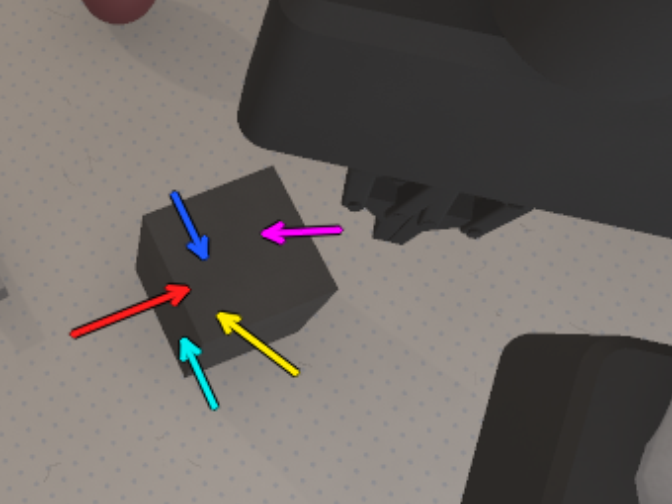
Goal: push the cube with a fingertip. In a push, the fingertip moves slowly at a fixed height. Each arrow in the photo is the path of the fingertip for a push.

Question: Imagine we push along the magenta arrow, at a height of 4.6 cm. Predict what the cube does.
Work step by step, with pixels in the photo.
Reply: The push goes from [339, 229] to [265, 233].
In the photo, it goes mostly left.
The center of mass is at [226, 278]. Projected to the push's height, it's at [231, 267].
The push's line passes above the center of mass.
Pushing left, above the center of mass, turns it counterclockwise.
Answer: It slides, and turns counterclockwise by about 30° (seen from above).
